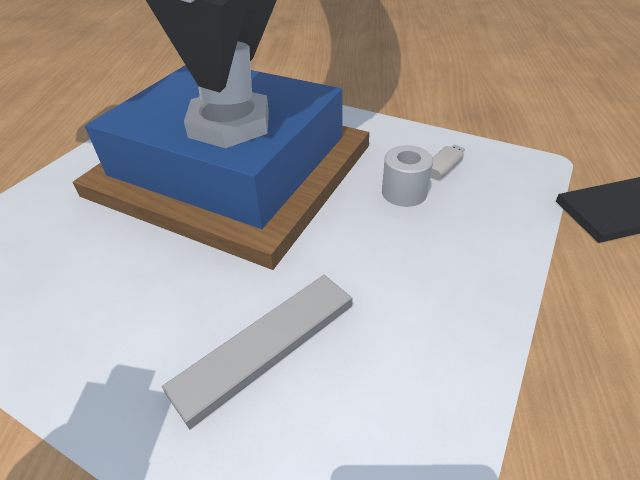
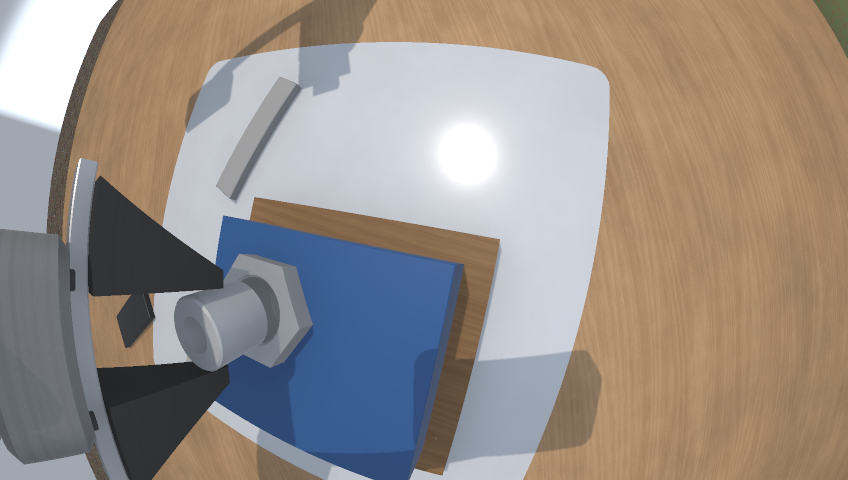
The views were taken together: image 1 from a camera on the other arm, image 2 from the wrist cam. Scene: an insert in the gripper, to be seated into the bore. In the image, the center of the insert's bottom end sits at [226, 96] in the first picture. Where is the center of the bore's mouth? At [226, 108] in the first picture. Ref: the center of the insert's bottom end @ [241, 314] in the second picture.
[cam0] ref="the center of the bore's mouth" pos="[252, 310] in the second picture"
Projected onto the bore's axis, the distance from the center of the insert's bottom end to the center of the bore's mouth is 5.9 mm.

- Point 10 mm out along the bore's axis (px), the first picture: [223, 89]
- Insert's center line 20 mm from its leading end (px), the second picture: [203, 331]
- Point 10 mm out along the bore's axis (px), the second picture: [234, 313]
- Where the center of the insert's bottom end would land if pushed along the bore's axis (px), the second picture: [252, 312]
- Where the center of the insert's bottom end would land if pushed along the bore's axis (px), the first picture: [228, 107]
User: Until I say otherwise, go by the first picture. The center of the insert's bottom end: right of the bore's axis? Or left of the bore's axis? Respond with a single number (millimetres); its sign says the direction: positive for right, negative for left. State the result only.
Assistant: 0.8
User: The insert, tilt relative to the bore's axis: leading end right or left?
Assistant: Left
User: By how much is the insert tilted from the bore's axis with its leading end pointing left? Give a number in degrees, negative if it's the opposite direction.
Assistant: 5
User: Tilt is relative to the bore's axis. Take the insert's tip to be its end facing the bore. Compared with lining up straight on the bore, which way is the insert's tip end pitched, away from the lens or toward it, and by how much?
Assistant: Toward the lens, 9°
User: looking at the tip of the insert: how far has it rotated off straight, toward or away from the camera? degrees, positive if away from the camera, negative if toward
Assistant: -9°
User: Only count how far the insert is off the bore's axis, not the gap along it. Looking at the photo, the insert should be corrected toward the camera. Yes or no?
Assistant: Yes
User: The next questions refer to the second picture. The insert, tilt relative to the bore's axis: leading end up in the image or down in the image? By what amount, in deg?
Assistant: Up, 10°
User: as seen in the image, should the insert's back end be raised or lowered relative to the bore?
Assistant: it should be raised.
